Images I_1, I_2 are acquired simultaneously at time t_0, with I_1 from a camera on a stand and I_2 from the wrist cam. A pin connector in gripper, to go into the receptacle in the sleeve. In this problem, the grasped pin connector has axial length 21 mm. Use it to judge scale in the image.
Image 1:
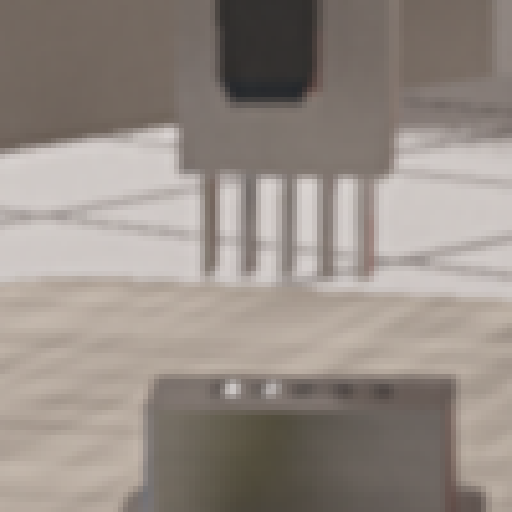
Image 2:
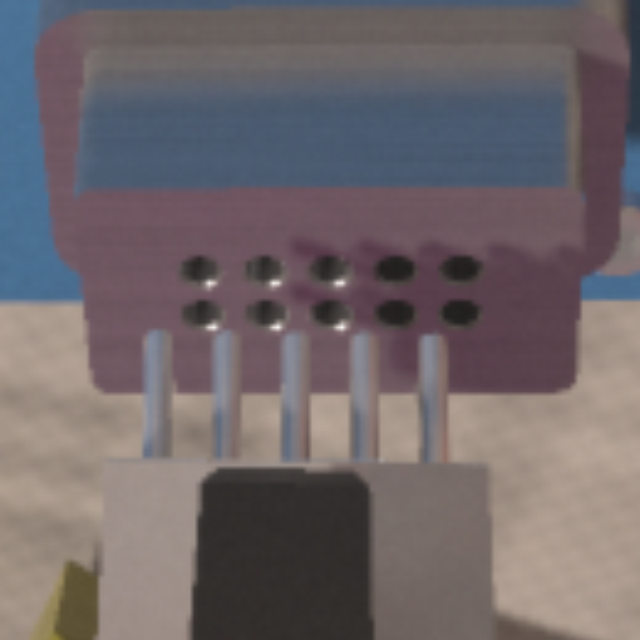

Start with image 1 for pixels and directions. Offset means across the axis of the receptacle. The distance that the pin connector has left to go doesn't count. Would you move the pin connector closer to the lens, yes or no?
Yes

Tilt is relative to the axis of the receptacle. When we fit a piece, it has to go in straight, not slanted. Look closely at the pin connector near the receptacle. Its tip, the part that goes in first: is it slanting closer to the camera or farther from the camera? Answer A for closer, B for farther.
B

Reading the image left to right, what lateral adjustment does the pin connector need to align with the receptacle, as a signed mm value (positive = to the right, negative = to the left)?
+0.9 mm

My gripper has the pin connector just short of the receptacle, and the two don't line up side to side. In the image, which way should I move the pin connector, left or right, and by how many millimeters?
Right, 0.9 mm
